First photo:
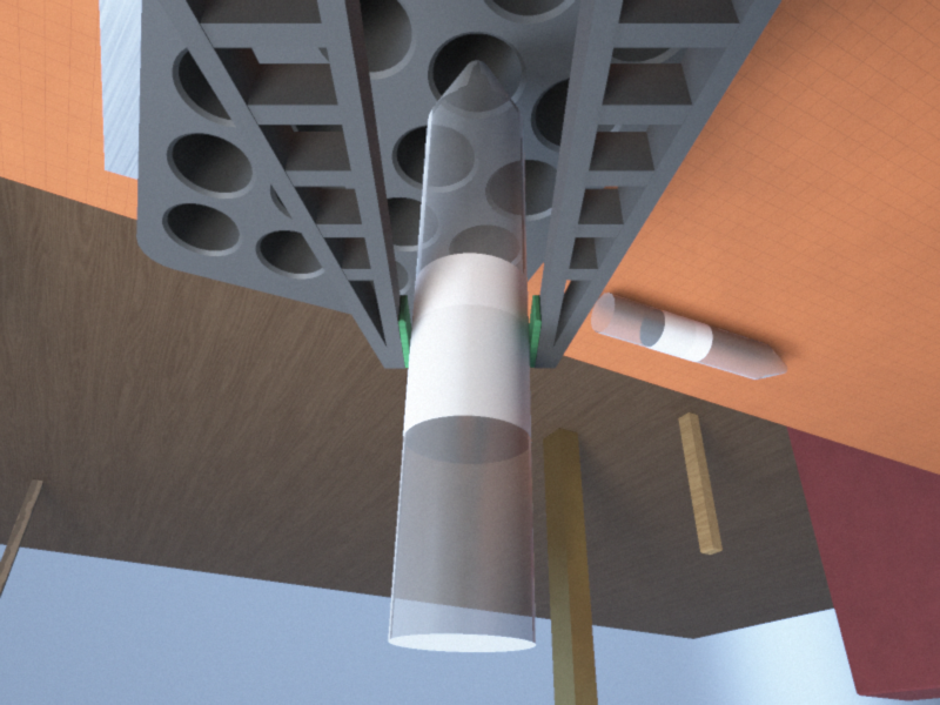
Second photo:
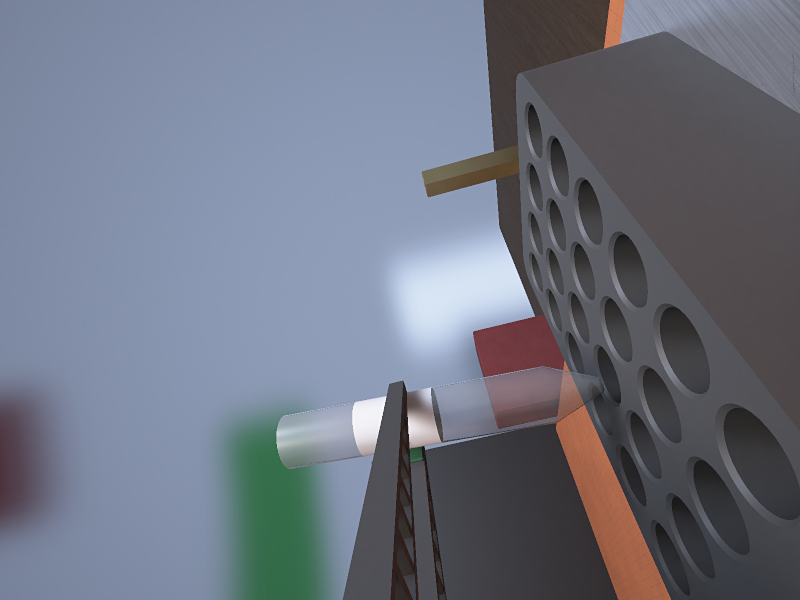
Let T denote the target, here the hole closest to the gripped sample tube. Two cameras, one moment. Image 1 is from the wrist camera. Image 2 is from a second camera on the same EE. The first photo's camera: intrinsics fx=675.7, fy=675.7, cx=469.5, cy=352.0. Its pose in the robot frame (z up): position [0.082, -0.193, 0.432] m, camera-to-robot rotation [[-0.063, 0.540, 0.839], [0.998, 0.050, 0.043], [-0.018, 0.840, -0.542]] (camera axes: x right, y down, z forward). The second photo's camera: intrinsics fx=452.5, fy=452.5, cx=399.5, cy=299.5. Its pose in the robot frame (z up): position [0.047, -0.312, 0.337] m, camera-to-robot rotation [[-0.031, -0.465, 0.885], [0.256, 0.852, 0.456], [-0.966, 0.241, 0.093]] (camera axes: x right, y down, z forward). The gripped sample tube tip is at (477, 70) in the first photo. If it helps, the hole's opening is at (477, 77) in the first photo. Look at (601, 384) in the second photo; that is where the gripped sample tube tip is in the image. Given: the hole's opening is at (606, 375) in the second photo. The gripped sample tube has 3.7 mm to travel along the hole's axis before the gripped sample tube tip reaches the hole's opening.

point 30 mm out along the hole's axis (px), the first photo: (475, 160)
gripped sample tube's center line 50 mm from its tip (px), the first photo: (472, 233)
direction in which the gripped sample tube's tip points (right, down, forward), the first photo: [0.02, -0.87, 0.49]
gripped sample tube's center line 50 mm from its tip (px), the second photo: (470, 408)
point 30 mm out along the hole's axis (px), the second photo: (529, 392)
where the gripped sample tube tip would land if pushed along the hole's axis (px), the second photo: (611, 382)
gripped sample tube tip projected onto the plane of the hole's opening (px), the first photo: (477, 60)
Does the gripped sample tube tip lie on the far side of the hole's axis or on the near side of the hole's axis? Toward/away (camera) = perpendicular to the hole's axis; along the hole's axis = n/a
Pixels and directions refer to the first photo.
near side
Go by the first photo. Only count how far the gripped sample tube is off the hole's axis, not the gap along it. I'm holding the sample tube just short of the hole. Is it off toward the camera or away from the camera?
It's off toward the camera.
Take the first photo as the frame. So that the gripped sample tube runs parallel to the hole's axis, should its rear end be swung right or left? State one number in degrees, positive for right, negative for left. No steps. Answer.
0
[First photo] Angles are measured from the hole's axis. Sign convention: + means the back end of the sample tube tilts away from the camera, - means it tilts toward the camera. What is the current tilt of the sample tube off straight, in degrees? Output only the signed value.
+3
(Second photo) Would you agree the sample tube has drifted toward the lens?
Yes
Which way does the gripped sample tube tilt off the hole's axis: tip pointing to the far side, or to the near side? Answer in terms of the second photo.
near side
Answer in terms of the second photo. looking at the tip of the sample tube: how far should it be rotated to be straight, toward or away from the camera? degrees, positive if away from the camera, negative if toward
+2°
